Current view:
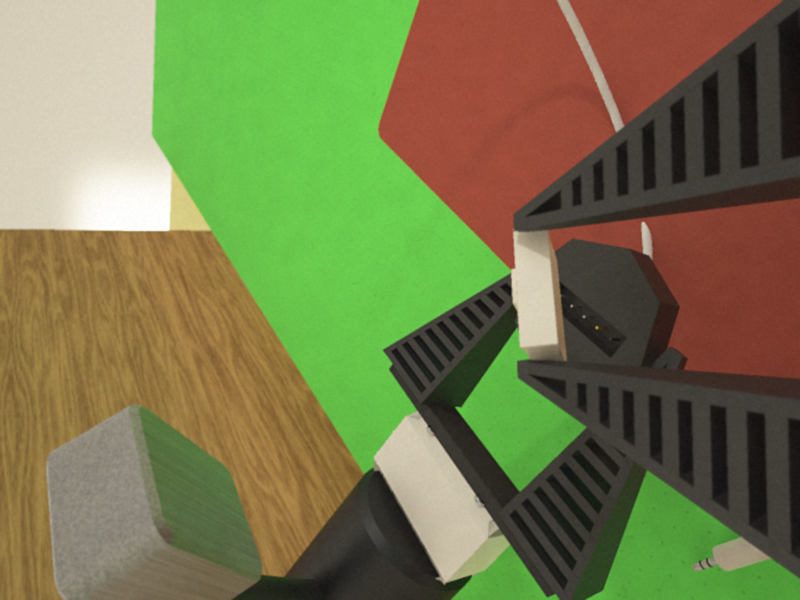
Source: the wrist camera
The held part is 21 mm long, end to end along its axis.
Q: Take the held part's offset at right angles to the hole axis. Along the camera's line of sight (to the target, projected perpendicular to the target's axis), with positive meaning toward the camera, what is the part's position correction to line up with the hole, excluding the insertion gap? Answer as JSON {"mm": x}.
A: {"mm": -6.4}

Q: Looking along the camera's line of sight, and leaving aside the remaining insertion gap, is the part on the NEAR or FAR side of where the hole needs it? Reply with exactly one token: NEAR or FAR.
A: NEAR

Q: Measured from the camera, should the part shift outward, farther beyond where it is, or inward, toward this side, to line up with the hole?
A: Outward

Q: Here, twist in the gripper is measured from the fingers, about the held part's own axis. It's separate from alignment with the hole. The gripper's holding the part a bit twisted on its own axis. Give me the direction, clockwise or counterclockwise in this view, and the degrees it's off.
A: Counterclockwise, 7°

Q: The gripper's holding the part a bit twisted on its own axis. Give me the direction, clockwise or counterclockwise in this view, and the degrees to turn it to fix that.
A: Clockwise, 7°

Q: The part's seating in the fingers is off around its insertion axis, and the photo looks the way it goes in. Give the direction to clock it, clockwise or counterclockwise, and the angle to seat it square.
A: clockwise, 7°

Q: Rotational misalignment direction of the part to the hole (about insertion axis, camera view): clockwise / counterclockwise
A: clockwise

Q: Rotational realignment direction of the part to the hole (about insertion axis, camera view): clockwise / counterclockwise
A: counterclockwise

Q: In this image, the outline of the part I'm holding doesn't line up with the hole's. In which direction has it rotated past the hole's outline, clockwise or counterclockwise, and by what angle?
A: Clockwise, 39°.

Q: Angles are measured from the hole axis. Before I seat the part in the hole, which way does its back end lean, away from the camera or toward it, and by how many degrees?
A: Toward the camera, by 20 degrees.

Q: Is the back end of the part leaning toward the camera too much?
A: Yes

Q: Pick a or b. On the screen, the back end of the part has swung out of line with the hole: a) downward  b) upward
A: b

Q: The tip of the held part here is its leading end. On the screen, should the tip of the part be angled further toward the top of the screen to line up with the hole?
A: Yes
